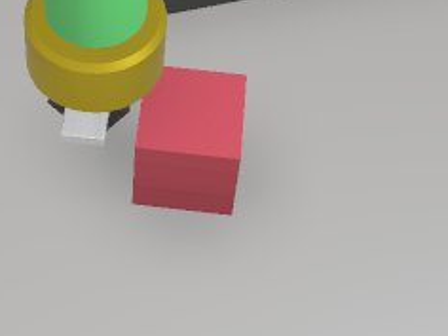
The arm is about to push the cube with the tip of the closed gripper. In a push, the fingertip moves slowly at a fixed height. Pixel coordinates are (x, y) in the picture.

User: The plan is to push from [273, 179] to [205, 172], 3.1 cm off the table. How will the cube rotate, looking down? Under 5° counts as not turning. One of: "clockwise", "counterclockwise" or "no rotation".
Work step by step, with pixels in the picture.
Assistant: In the picture, it goes mostly left.
The center of mass is at [189, 139]. Projected to the push's height, it's at [190, 131].
The push's line passes below the center of mass.
Pushing left, below the center of mass, turns it clockwise.
Answer: clockwise
